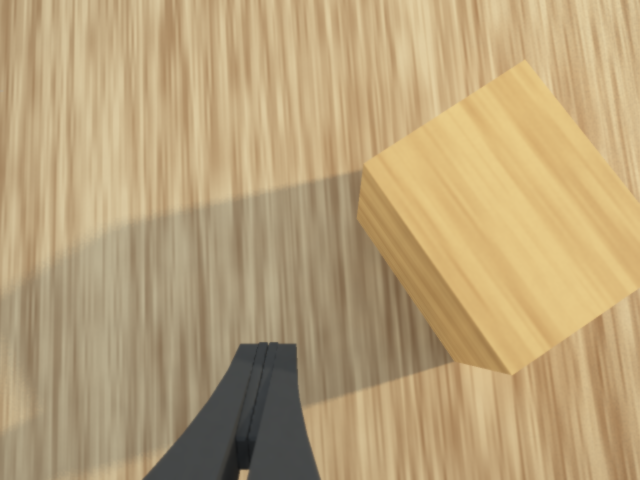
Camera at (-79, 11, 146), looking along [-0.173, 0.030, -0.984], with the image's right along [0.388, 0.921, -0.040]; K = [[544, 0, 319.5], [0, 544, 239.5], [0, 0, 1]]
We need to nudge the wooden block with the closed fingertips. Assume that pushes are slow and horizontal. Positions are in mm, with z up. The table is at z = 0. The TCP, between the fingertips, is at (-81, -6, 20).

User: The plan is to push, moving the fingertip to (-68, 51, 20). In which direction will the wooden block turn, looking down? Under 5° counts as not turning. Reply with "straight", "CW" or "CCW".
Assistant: CCW

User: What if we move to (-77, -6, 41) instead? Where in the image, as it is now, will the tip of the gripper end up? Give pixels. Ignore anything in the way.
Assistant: (262, 378)
